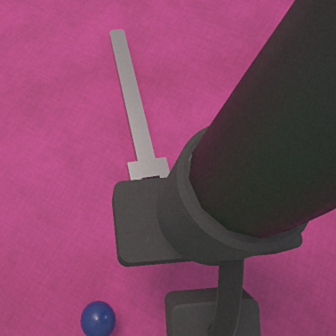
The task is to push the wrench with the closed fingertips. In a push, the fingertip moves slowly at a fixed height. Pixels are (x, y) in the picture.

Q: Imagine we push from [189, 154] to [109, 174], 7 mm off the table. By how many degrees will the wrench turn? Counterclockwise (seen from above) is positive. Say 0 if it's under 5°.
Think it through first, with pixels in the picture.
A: In the picture, it goes mostly left.
The center of mass is at [135, 114].
The push's line passes below the center of mass.
Pushing left, below the center of mass, turns it clockwise.
Answer: -30
